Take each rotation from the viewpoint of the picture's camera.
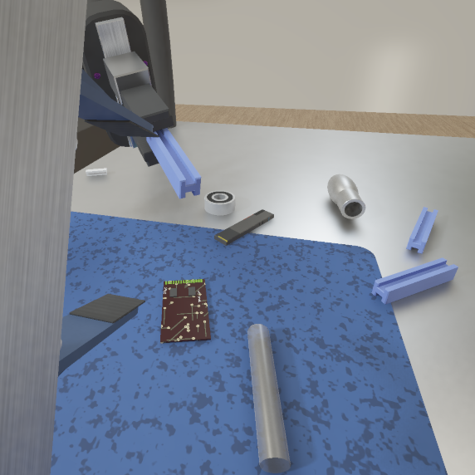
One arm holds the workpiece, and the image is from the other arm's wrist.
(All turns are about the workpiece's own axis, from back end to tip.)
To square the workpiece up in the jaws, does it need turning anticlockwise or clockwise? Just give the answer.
anticlockwise
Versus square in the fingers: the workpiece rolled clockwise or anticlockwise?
clockwise
